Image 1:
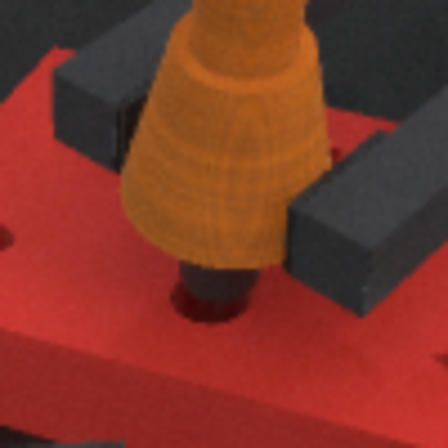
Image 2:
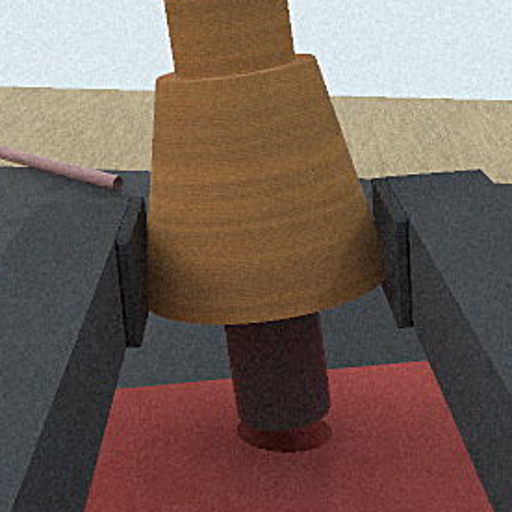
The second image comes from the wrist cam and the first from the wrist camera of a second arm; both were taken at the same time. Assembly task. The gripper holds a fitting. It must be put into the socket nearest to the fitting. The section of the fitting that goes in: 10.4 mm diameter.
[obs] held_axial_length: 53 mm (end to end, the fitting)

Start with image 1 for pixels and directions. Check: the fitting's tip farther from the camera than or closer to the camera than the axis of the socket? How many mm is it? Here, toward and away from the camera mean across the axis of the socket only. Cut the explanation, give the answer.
1.0 mm farther
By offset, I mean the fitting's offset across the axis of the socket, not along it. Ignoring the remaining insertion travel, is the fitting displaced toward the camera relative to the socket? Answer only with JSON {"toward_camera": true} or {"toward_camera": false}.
{"toward_camera": false}
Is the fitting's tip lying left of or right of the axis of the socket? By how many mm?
1.0 mm right
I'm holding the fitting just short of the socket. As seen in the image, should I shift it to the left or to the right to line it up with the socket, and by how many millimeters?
To the left, 1.0 mm
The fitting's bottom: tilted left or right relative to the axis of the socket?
left
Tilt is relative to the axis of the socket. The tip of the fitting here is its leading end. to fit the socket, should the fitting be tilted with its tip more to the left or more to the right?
right
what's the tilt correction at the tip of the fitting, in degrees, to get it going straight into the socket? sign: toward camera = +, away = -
+7°
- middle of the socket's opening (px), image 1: (212, 296)
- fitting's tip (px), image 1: (218, 273)
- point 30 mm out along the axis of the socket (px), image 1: (203, 105)
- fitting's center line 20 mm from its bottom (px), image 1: (230, 161)
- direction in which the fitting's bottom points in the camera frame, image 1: [-0.11, 0.60, 0.79]
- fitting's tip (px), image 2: (284, 411)
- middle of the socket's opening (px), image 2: (284, 430)
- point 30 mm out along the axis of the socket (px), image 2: (291, 170)
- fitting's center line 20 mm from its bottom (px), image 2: (260, 238)
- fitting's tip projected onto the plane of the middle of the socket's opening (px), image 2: (284, 435)
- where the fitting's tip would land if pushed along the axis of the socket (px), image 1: (219, 290)
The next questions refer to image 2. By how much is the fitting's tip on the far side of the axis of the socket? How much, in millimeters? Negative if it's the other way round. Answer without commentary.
-1.4
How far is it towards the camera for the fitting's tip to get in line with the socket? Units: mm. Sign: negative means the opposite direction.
-1.4
